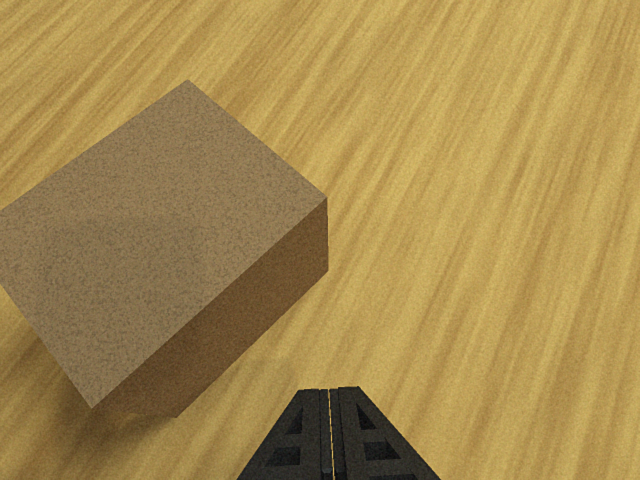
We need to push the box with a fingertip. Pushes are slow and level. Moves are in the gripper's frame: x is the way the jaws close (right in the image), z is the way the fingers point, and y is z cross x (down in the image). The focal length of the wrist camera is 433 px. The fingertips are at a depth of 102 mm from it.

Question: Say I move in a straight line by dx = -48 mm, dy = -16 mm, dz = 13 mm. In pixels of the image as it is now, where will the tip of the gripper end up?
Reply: [139, 334]

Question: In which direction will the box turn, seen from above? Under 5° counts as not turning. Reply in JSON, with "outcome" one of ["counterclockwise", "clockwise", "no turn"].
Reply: {"outcome": "clockwise"}

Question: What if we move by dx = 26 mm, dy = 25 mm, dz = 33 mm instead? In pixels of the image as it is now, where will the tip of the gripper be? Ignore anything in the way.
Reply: [410, 410]

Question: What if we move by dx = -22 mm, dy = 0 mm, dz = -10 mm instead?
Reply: [228, 444]

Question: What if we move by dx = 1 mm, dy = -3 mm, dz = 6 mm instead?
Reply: [331, 387]

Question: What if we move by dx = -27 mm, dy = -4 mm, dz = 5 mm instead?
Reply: [217, 390]

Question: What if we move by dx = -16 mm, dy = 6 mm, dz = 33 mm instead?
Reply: [275, 366]

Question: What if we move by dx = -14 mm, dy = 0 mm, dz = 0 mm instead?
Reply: [268, 414]
